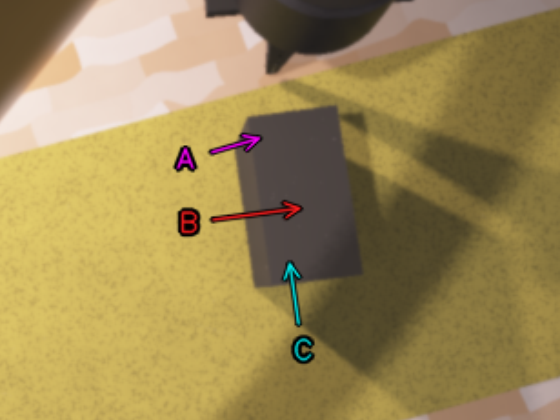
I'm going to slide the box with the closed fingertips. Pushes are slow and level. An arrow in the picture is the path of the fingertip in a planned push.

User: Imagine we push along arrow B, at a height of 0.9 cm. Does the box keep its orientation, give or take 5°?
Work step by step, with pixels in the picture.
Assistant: The push goes from (212, 219) to (299, 208).
In the picture, it goes mostly right.
The center of mass is at (291, 204). Projected to the push's height, it's at (283, 210).
The push's line passes through the center of mass.
Pushing right, through the center of mass, slides it with almost no turn.
Answer: Yes
